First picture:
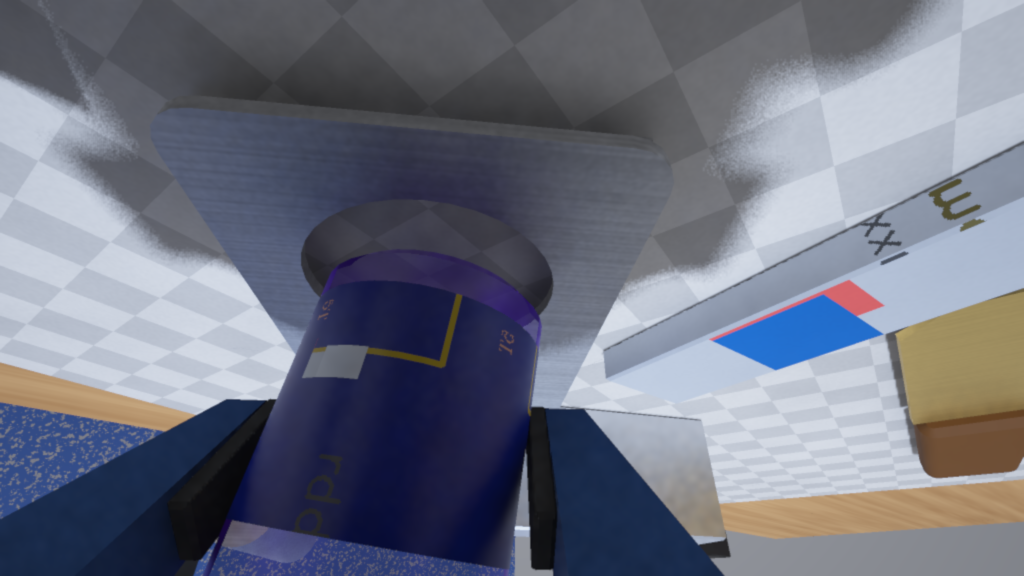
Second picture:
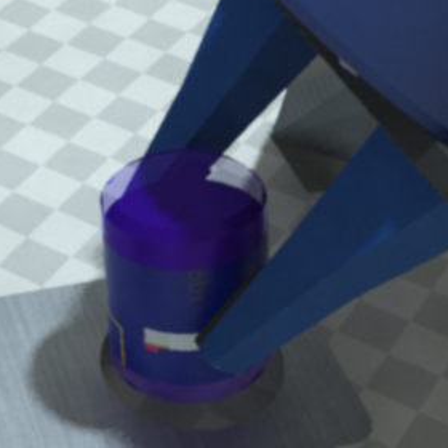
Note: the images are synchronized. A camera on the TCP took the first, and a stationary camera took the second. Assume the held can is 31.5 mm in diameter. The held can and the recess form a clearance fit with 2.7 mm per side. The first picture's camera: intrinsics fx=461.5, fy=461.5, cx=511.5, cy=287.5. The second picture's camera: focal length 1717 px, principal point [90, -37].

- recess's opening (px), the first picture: [430, 287]
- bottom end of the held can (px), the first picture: [439, 304]
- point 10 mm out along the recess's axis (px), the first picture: [422, 346]
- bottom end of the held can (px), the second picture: [190, 358]
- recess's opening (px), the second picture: [192, 361]
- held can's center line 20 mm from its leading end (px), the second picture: [186, 274]
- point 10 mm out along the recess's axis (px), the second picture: [195, 323]
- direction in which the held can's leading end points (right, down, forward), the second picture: [0.06, 0.90, 0.42]
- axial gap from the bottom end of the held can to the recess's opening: 0.0023 m
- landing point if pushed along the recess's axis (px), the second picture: [190, 366]
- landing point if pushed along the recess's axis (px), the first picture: [440, 291]
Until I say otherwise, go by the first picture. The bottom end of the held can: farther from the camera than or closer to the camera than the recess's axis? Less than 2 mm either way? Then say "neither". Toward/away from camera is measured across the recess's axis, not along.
neither
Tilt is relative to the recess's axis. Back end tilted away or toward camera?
away
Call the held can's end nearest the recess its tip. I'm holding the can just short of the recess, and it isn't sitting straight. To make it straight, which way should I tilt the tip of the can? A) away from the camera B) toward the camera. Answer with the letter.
A
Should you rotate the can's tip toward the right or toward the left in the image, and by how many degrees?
Toward the left, 7°
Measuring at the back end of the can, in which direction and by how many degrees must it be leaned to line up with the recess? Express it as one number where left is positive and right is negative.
-7°
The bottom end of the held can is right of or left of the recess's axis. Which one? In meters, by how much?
0.0016 m right
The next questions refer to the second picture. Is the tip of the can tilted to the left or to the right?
The tip is tilted to the right.
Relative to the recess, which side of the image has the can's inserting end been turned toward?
Right
